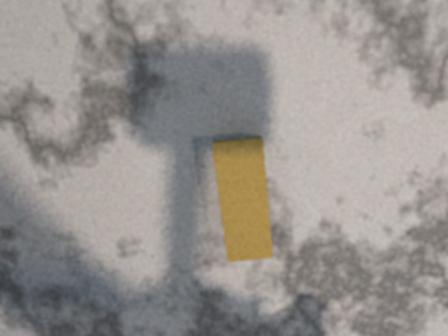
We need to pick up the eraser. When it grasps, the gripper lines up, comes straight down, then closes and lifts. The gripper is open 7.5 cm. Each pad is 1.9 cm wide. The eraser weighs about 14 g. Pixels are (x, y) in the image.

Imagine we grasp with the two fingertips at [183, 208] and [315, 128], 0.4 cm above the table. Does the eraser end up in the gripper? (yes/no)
yes
